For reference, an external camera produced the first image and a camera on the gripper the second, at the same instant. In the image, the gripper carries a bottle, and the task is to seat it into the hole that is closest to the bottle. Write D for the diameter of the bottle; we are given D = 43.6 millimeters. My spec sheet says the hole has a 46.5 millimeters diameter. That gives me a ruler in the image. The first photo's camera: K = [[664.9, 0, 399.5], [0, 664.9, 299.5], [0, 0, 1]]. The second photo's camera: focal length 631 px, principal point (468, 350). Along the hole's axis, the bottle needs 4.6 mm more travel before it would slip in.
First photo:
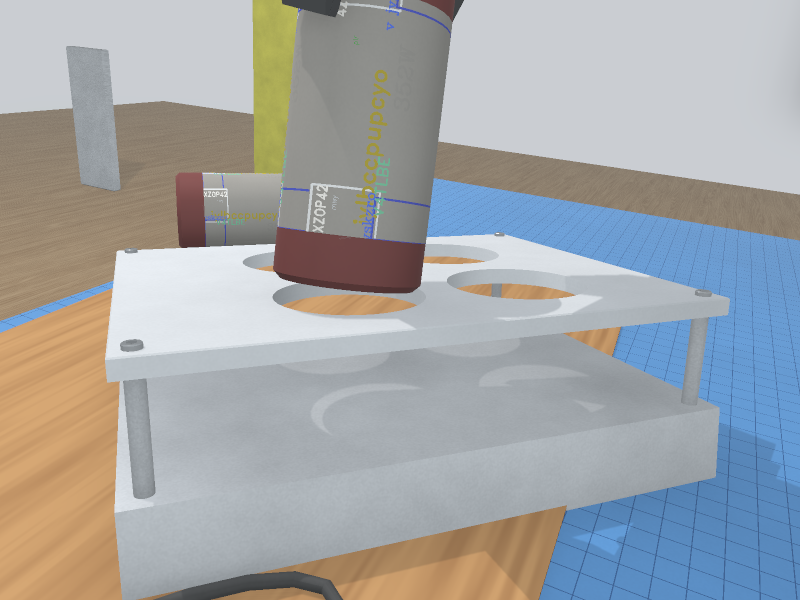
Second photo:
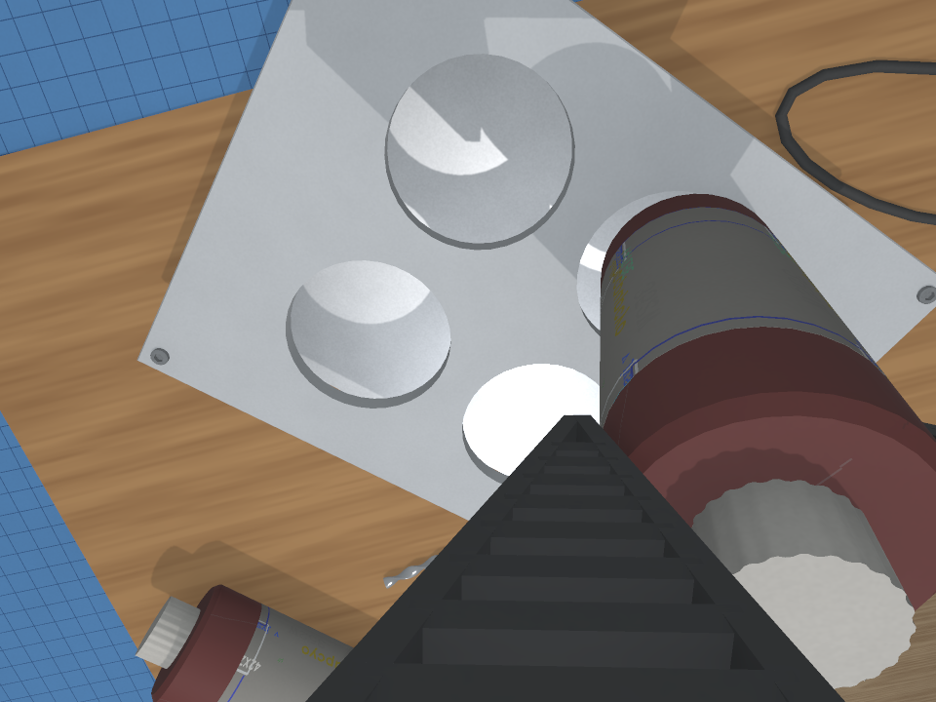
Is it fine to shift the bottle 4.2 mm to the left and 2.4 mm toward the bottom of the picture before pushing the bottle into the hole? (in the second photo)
No. Tilt the bottle's tail end 10° to the right, pivoting on its leading end. Then make that move, and slide it straight in.
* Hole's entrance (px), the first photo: (349, 294)
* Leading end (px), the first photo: (346, 283)
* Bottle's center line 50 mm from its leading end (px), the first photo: (365, 111)
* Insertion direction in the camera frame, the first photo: [-0.02, 0.97, 0.24]
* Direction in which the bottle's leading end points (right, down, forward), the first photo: [-0.12, 0.99, 0.11]
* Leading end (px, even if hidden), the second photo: (686, 276)
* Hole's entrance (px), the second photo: (664, 278)
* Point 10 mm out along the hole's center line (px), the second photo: (674, 292)
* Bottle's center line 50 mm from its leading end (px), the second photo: (717, 371)
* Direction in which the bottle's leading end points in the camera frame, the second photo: [0.18, -0.46, 0.87]
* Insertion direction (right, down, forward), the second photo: [0.01, -0.47, 0.88]
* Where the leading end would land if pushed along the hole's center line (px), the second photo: (681, 269)
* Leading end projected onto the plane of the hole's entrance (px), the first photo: (346, 298)

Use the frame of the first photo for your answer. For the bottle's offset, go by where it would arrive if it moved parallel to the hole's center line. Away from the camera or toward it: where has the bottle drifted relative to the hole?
Toward it
